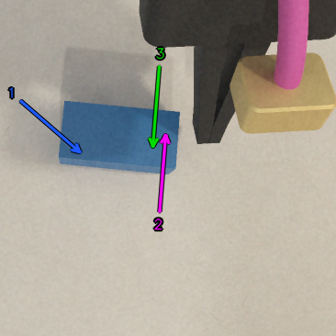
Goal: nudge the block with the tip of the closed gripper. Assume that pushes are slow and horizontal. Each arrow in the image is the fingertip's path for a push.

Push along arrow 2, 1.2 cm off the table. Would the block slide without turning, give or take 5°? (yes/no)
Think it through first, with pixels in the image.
The push goes from (159, 211) to (165, 135).
In the image, it goes mostly up.
The center of mass is at (117, 138).
The push's line passes right of the center of mass.
Pushing up, right of the center of mass, turns it counterclockwise.
Answer: no
